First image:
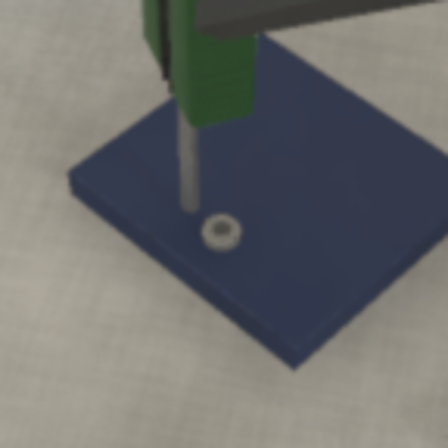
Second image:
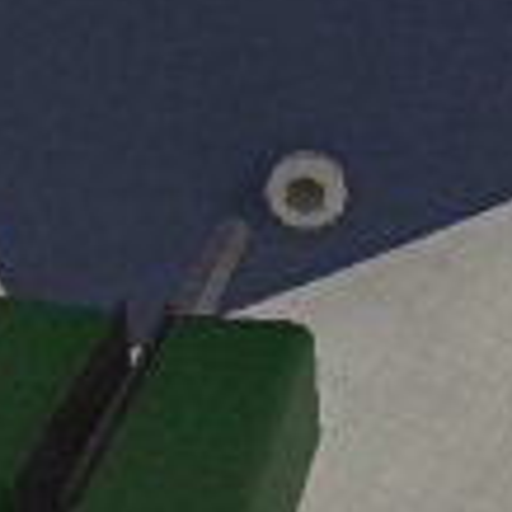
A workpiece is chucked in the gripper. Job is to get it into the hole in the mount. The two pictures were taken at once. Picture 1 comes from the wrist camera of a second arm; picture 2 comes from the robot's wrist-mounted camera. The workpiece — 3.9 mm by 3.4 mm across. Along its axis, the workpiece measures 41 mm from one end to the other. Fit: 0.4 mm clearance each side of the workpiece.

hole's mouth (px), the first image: (221, 228)
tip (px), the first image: (190, 207)
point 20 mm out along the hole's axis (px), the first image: (221, 163)
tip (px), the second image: (233, 230)
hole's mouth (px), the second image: (304, 195)
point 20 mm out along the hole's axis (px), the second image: (279, 282)
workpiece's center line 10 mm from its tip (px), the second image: (212, 270)
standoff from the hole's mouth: 0 mm
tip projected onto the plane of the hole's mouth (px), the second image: (234, 229)
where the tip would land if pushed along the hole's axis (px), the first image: (190, 208)

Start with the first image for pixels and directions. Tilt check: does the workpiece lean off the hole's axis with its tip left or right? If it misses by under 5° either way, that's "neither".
neither

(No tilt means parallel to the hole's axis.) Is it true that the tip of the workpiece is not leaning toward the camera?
No

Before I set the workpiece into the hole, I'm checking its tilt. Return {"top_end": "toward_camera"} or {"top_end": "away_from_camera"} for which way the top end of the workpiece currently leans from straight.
{"top_end": "away_from_camera"}

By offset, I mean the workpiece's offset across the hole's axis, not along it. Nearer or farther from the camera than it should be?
farther

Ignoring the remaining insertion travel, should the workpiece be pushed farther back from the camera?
No.

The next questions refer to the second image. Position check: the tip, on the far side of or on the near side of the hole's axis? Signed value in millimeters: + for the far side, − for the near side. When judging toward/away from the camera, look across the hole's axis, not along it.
7

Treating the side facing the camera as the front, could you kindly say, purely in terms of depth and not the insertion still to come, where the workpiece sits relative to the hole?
Behind it
